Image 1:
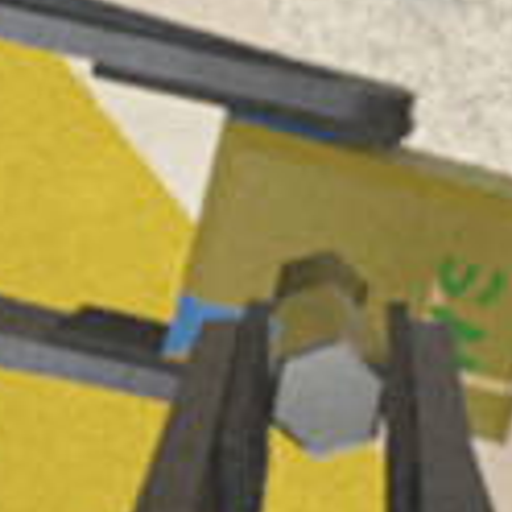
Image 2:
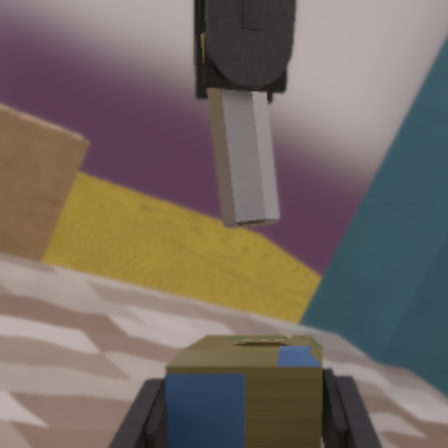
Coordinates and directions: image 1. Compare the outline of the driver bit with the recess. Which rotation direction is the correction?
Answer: Clockwise
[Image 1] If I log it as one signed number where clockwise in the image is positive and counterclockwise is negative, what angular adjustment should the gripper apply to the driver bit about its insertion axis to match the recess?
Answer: 4°
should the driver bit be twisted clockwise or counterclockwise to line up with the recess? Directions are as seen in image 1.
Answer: clockwise
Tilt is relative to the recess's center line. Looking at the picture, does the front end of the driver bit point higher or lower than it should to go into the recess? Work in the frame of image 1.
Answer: lower
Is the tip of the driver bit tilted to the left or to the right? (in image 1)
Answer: The tip is tilted to the left.
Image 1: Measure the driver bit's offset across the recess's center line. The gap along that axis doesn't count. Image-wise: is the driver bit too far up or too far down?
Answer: Too far up
